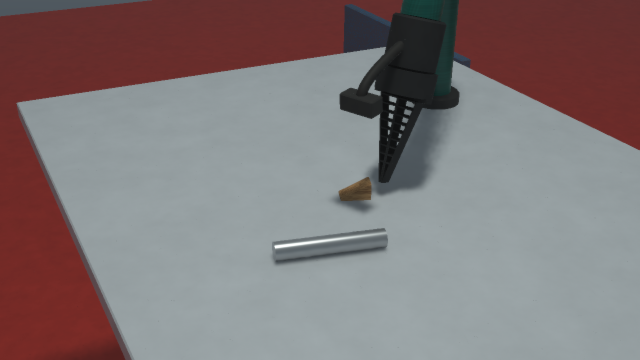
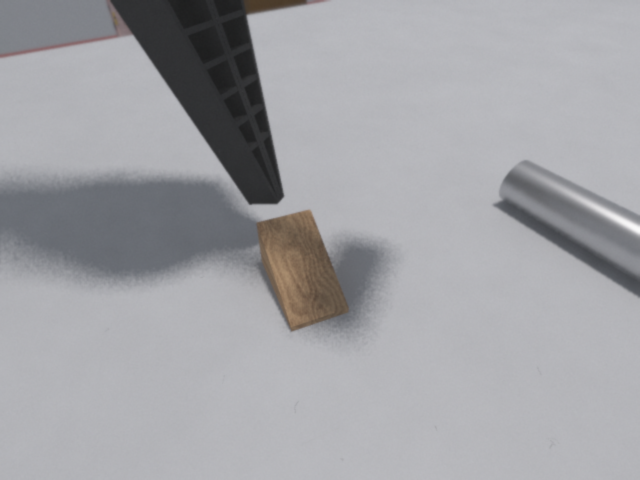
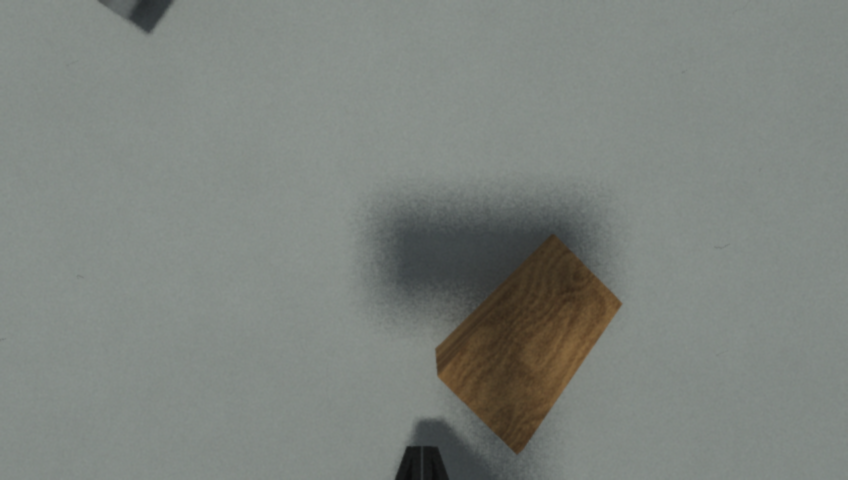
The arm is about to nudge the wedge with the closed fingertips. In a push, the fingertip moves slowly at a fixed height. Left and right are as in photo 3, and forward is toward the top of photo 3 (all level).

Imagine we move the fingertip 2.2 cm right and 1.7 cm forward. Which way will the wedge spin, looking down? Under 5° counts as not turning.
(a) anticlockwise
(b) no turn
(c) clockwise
a

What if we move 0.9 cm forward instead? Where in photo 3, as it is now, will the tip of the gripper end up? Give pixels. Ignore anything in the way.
(421, 439)

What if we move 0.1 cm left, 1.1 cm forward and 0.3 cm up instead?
(418, 434)
